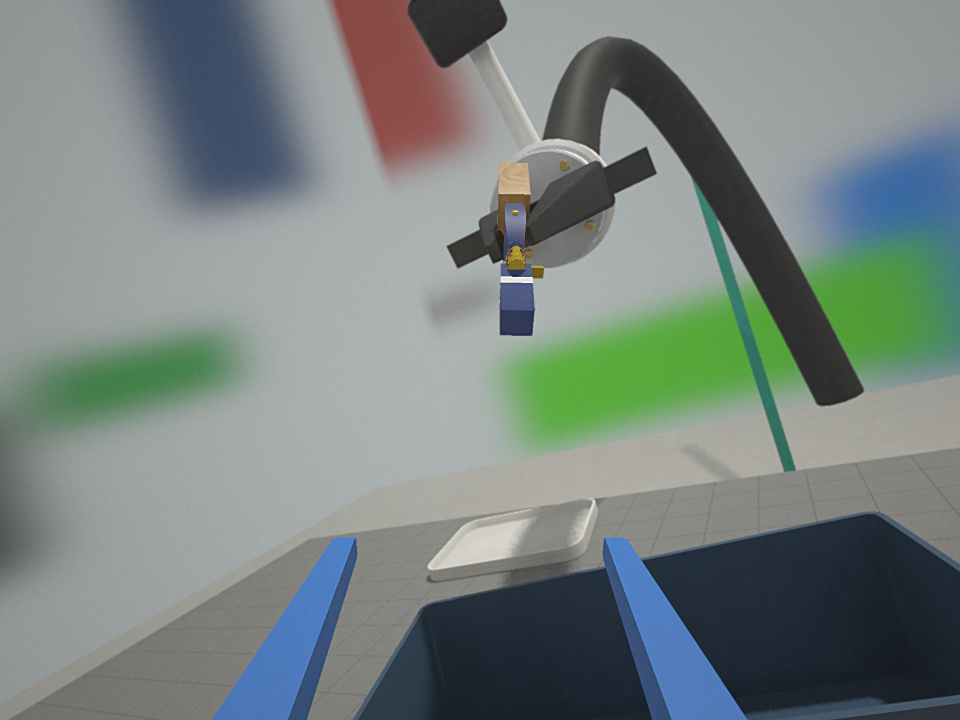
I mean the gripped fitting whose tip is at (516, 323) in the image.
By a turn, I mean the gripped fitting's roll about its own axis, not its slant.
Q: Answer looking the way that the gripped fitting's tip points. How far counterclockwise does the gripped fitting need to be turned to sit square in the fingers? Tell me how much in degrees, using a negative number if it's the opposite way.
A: -30

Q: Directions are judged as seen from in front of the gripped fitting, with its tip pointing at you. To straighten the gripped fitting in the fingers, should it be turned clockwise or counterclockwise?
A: counterclockwise

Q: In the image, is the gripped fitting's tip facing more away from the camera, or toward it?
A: toward

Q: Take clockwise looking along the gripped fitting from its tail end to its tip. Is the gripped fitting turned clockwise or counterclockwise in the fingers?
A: counterclockwise

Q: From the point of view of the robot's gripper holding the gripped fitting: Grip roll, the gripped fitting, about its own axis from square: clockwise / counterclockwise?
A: counterclockwise
